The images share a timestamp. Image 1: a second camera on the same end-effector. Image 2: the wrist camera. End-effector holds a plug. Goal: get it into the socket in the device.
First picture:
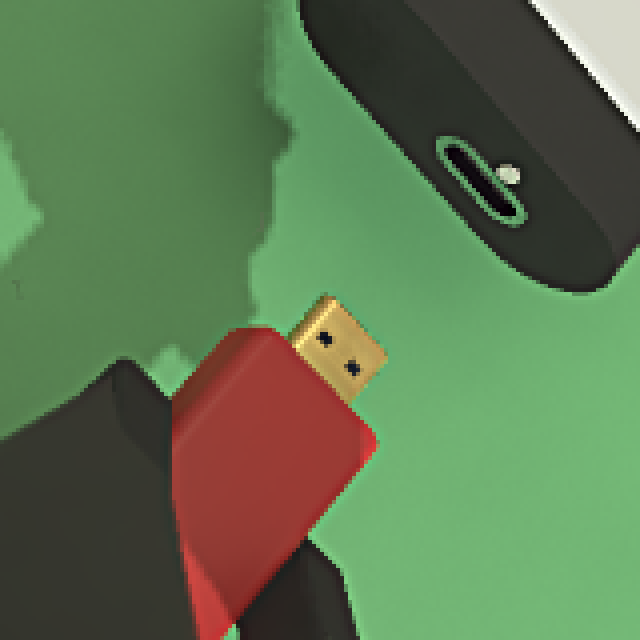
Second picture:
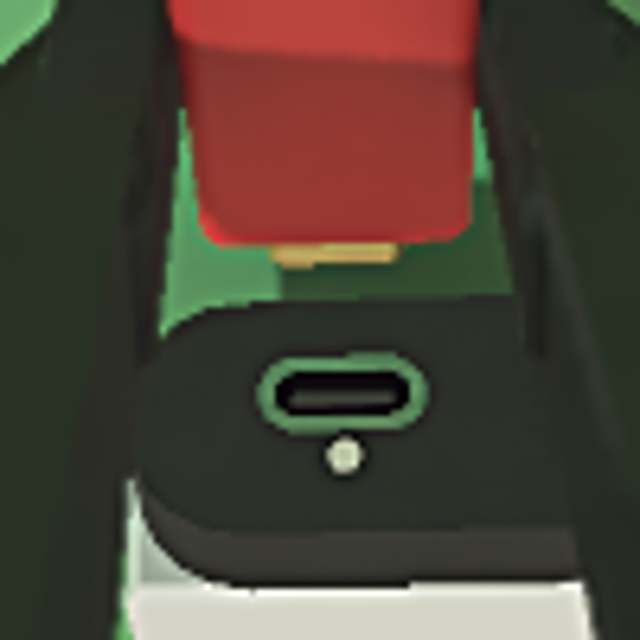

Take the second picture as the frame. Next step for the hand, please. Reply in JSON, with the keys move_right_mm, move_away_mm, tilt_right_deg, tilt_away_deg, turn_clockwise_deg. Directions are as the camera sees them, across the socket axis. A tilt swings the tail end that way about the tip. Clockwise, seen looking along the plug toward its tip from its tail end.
{"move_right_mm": 0.0, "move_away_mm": -0.1, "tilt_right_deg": 0, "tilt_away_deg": 0, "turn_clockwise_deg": 0}
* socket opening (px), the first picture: [480, 181]
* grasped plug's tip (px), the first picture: [356, 326]
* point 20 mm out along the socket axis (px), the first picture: [345, 339]
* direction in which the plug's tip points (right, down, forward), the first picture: [0.65, -0.72, 0.24]
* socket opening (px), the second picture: [342, 393]
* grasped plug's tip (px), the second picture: [335, 246]
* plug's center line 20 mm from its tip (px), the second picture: [326, 48]
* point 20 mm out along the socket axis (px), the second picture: [335, 234]
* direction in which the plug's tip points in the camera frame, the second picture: [0.07, 0.67, 0.73]
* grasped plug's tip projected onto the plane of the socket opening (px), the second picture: [342, 391]
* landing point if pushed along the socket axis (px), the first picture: [479, 181]
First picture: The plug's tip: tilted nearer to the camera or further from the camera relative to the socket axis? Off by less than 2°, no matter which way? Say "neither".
neither
